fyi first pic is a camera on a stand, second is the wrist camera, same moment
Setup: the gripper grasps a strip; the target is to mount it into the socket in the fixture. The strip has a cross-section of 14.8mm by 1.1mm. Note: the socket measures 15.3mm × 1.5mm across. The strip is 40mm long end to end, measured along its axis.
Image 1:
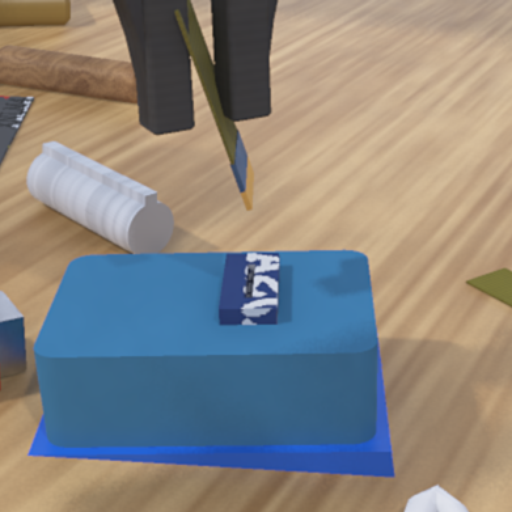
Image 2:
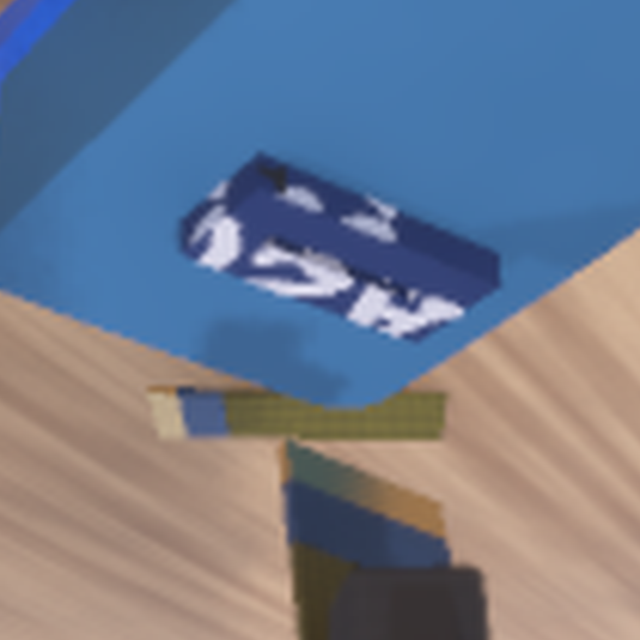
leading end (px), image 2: (361, 475)
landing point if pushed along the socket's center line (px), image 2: (354, 282)

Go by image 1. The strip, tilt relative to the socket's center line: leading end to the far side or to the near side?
far side

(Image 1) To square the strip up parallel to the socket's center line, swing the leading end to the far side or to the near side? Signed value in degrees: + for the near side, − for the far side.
5
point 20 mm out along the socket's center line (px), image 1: (245, 185)
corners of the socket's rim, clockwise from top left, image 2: (262, 246), (273, 237), (421, 295), (409, 303)
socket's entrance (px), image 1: (250, 279)

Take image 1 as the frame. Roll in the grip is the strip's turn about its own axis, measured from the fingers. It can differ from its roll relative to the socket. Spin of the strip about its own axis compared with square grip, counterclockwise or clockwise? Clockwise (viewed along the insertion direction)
clockwise

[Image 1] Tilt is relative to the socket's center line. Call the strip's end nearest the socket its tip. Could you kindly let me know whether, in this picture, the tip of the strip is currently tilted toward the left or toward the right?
The tip is tilted toward the right.

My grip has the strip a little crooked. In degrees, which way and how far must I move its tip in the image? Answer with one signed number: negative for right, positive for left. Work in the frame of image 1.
16°
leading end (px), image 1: (250, 191)
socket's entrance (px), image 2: (344, 272)
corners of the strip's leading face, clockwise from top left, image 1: (249, 174), (254, 173), (252, 209), (246, 211)

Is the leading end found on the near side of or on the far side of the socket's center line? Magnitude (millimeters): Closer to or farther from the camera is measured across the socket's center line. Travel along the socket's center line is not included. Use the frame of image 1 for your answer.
2 mm to the far side
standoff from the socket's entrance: 18 mm
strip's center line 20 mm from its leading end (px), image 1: (216, 99)
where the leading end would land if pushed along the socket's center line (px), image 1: (254, 275)

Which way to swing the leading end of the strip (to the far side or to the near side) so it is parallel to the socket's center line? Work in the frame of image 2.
near side

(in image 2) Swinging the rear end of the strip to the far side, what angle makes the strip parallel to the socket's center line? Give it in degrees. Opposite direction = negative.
16
